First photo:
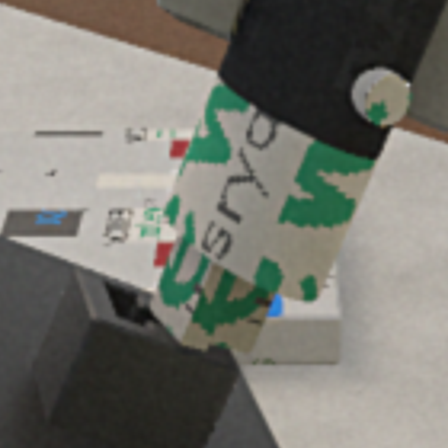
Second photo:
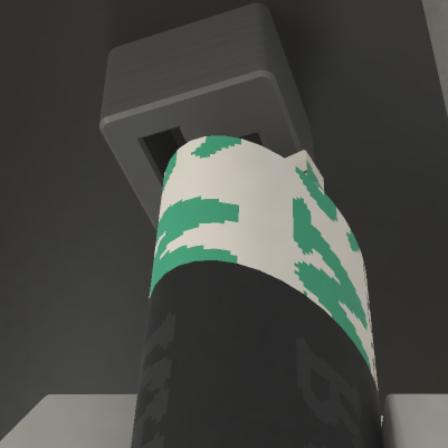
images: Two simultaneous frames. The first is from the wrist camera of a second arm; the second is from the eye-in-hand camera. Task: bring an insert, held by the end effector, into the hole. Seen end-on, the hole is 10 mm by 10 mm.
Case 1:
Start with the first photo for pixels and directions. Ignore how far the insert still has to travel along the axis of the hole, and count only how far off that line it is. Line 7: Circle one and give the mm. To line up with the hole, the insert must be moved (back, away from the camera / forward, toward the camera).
Back, away from the camera, 1.5 mm
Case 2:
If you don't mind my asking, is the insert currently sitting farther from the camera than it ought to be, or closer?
closer
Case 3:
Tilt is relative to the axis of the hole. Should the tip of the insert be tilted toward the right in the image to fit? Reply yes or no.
no
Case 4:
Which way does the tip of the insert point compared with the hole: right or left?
Right
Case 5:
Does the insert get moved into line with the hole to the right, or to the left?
left
